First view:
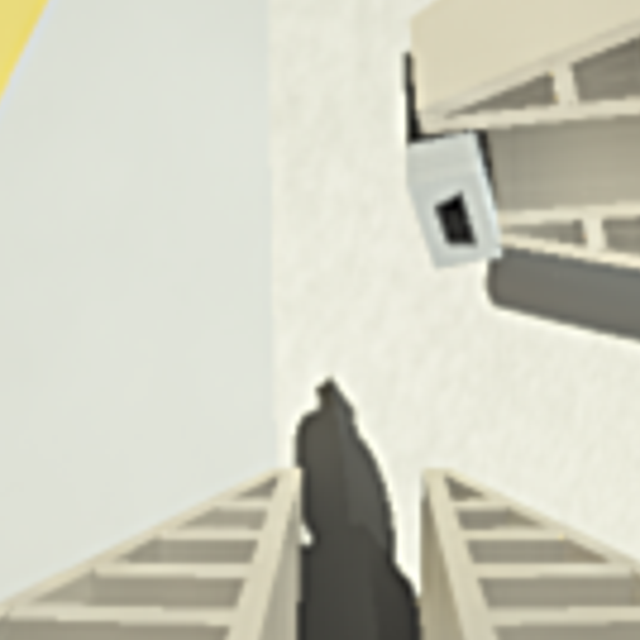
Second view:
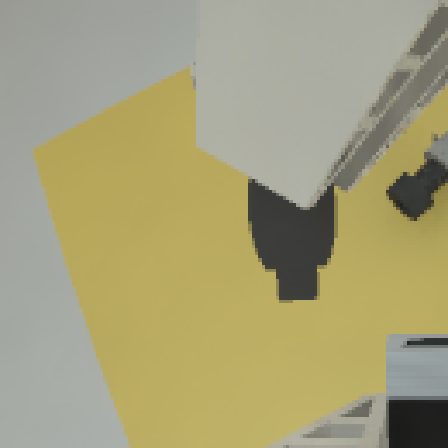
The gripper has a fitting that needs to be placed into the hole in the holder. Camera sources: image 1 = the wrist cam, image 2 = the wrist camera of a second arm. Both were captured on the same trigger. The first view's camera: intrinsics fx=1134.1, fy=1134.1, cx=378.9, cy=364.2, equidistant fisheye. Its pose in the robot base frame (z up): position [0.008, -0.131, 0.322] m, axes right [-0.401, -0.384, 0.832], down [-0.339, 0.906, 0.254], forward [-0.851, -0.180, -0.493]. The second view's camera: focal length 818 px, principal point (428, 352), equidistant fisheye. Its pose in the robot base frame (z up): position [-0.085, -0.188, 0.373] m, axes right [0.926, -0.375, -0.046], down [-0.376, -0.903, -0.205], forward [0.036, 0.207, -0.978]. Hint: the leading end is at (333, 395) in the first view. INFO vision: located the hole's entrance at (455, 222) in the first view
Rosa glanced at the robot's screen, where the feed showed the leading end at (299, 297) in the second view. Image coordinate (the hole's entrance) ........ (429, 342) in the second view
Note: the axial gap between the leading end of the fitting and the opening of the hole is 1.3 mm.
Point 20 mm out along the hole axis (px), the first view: (465, 381)
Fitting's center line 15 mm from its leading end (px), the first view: (346, 504)
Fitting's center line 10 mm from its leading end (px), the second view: (294, 233)
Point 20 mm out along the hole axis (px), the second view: (427, 183)
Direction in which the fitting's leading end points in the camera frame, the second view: [0.01, 0.90, 0.44]
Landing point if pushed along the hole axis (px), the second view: (299, 305)
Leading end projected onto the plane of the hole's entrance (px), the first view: (334, 386)
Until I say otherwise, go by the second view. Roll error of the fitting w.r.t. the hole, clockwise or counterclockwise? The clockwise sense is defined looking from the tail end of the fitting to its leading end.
Counterclockwise
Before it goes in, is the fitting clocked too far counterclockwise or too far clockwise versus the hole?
counterclockwise
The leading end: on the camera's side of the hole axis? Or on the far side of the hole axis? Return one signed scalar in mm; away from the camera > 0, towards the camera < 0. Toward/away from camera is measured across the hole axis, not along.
+19.5
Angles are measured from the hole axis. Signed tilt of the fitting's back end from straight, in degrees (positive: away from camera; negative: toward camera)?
-7°
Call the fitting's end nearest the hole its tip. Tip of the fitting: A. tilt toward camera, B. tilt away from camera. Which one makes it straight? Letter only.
A
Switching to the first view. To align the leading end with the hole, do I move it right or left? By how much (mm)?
12.2 mm right
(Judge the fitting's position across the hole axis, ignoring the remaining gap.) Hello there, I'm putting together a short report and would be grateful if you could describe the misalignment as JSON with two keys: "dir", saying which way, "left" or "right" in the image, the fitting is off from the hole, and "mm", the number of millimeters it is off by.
{"dir": "left", "mm": 12.2}
